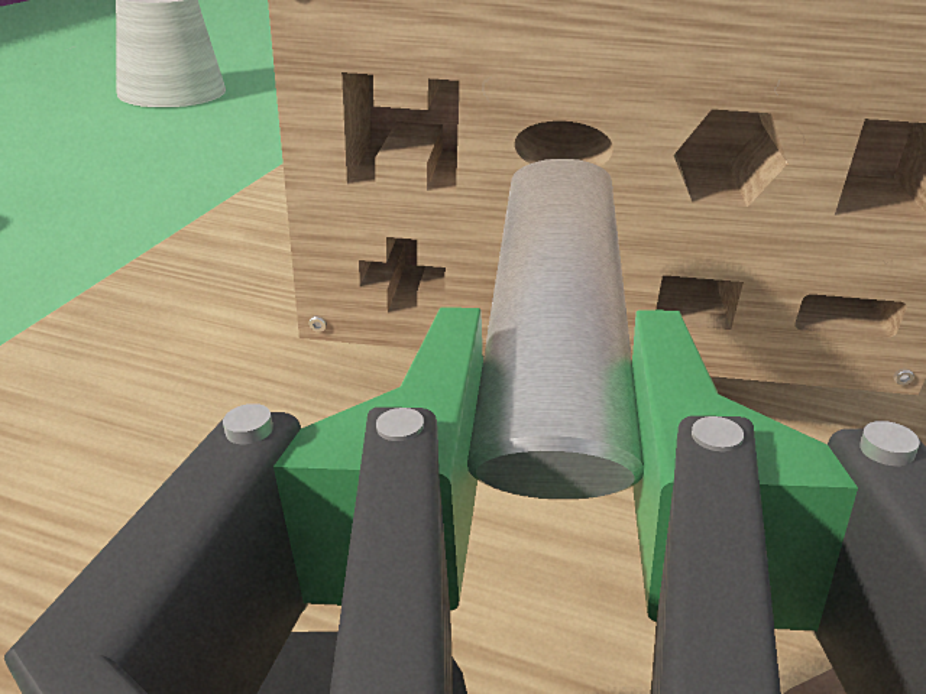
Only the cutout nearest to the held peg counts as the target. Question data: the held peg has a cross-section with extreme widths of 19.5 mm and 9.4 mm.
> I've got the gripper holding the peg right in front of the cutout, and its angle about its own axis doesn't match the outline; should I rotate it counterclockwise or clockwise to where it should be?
Rotate it 5° clockwise.
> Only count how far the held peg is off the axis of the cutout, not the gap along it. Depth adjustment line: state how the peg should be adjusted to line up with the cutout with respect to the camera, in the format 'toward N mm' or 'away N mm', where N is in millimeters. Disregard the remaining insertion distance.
away 0.9 mm
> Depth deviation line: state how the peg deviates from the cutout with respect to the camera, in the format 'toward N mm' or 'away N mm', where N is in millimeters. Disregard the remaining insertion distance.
toward 0.9 mm
